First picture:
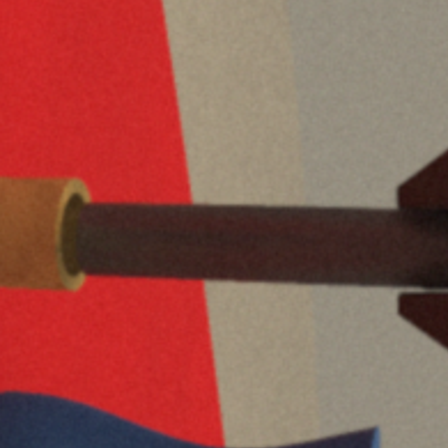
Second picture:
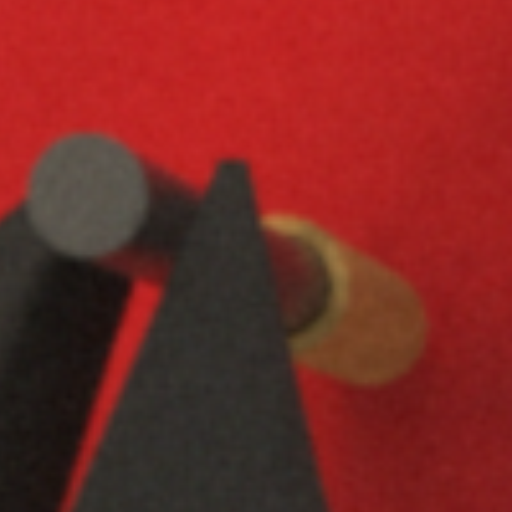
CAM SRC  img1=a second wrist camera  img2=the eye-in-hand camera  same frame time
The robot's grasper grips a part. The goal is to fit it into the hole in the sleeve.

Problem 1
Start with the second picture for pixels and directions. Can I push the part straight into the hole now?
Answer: Yes. It's lined up and straight, so push it straight in.
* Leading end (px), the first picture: x=88, y=238
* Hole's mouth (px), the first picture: x=75, y=234
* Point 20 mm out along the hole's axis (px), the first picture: x=278, y=241
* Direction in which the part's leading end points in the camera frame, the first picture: [-0.93, -0.03, 0.36]
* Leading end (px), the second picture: x=281, y=283
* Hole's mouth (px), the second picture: x=280, y=285
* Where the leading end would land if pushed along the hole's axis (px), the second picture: x=284, y=285
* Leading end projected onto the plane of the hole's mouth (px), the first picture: x=75, y=238
